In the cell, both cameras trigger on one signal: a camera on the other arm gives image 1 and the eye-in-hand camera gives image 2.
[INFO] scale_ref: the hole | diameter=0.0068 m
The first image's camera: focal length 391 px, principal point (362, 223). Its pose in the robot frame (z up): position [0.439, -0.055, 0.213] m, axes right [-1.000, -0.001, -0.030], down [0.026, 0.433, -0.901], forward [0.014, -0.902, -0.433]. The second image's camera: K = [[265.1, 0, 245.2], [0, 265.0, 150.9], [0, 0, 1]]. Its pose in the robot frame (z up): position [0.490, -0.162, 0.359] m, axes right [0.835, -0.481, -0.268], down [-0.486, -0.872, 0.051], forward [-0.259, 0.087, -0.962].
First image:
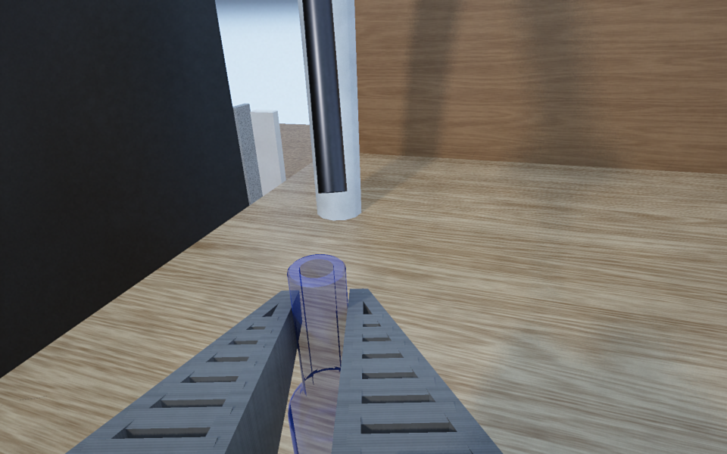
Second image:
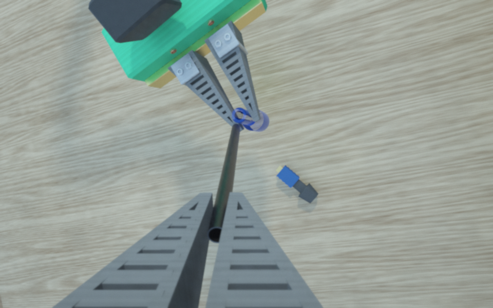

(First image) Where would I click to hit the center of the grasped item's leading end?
(332, 192)
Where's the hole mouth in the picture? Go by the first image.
(316, 268)
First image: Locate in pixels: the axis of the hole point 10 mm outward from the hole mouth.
(311, 222)
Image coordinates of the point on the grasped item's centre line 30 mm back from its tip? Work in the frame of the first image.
(320, 41)
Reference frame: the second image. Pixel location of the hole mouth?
(238, 115)
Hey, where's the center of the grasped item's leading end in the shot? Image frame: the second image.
(236, 127)
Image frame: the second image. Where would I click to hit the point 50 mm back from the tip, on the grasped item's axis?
(231, 155)
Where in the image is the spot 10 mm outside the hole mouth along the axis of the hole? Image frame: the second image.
(234, 113)
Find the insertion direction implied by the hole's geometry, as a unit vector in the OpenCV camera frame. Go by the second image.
[0.27, -0.04, 0.96]
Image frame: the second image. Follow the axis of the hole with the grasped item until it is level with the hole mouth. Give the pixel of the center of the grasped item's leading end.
(241, 128)
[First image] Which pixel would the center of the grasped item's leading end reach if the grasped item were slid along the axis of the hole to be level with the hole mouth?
(336, 244)
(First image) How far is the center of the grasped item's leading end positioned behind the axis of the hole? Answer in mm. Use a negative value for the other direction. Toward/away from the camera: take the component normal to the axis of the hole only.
9
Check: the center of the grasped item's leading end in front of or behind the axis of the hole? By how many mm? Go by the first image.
behind, 9 mm
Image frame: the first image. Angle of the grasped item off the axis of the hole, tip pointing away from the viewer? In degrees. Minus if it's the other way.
-24
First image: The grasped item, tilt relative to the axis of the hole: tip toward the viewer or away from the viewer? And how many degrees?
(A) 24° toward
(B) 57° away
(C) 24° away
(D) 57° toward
A
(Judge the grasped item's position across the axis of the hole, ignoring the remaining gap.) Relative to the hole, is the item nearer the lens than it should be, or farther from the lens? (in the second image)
Nearer
